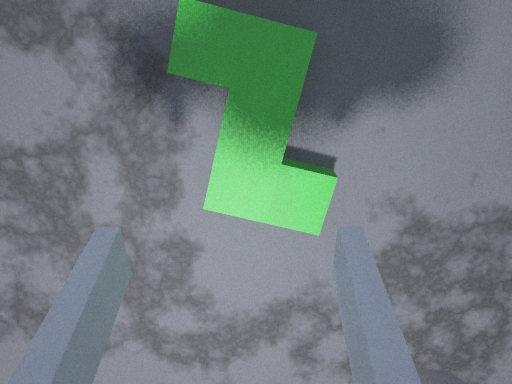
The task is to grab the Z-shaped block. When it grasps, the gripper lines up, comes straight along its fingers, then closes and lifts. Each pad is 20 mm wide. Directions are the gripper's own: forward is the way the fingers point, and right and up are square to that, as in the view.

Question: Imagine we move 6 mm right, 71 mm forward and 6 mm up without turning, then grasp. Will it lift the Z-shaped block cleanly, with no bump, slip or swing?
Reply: Yes.

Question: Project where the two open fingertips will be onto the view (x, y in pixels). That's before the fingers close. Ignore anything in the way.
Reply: (179, 131) and (325, 130)
